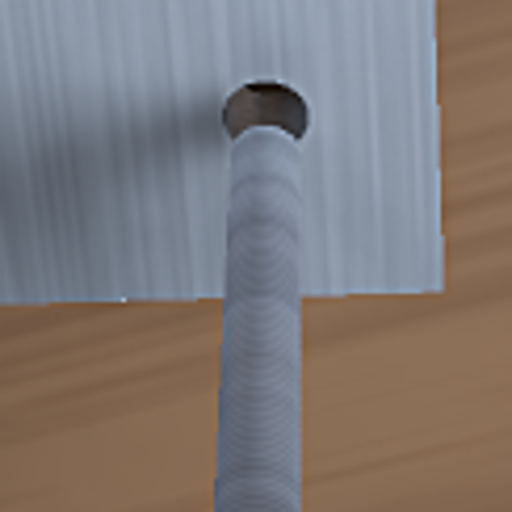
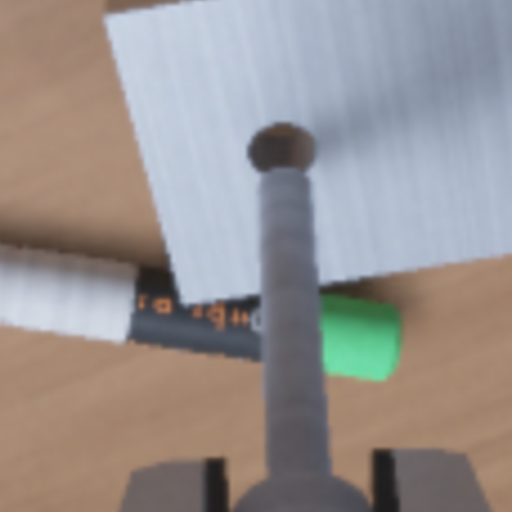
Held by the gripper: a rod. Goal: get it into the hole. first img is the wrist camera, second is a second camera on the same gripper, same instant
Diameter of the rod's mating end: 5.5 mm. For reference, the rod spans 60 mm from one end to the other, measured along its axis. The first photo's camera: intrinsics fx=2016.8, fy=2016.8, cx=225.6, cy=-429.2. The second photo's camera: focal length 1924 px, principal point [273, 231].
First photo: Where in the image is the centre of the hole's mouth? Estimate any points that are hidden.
[265, 116]
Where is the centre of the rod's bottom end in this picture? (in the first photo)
[265, 153]
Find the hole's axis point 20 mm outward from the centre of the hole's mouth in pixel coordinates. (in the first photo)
[261, 296]
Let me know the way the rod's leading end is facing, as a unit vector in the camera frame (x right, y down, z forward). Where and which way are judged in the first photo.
[0.03, -0.40, 0.92]
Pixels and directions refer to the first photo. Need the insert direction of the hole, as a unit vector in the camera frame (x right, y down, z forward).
[0.03, -0.40, 0.92]
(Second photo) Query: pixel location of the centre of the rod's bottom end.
[284, 189]
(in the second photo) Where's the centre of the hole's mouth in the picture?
[282, 151]
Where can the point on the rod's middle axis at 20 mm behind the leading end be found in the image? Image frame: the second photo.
[291, 323]
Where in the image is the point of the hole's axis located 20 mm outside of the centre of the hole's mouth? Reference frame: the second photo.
[289, 279]
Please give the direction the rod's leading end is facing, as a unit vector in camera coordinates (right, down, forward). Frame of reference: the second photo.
[-0.03, -0.62, 0.79]
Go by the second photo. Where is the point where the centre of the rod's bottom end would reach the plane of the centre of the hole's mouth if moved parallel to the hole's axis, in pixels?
[282, 157]
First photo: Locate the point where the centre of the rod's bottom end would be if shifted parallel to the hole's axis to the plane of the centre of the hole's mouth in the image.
[266, 110]
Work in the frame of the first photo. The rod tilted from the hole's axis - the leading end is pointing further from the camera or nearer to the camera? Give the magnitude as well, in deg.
0 degrees
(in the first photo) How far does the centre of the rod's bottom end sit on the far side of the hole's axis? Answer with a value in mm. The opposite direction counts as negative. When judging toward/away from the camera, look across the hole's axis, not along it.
-0.7
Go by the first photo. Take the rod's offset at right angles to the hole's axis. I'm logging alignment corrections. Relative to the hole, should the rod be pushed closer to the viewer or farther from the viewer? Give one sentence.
It should be pushed farther from the viewer.
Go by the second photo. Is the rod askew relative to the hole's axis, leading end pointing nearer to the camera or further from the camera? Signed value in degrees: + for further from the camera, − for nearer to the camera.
0
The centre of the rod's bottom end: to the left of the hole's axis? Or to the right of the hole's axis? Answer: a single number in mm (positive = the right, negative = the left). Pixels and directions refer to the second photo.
0.0
